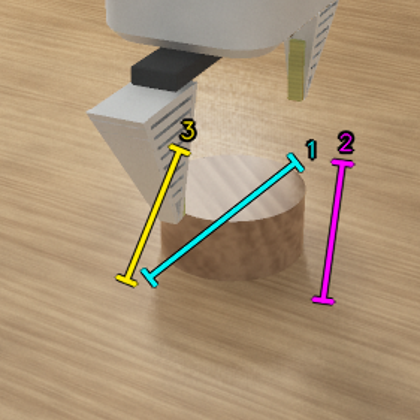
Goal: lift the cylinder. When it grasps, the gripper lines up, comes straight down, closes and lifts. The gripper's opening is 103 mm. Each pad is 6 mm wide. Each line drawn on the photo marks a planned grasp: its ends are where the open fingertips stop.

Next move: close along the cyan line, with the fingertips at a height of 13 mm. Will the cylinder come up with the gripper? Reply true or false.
true
